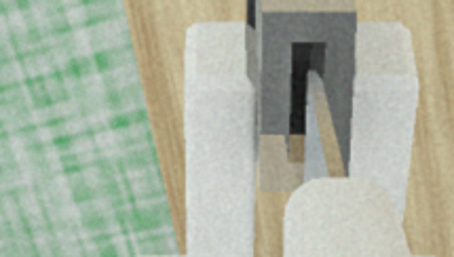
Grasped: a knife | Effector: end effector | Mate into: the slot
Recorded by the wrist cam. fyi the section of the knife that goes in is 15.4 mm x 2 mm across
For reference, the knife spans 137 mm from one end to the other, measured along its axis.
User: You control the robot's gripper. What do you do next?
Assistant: It's lined up and straight, so slide it straight in.
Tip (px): (309, 117)
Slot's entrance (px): (306, 104)
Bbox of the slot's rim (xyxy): [288, 41, 325, 163]
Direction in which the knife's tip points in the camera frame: [0.00, -0.51, 0.86]
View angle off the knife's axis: 16°
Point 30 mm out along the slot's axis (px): (319, 165)
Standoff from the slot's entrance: 7.5 mm
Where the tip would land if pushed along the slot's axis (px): (306, 104)
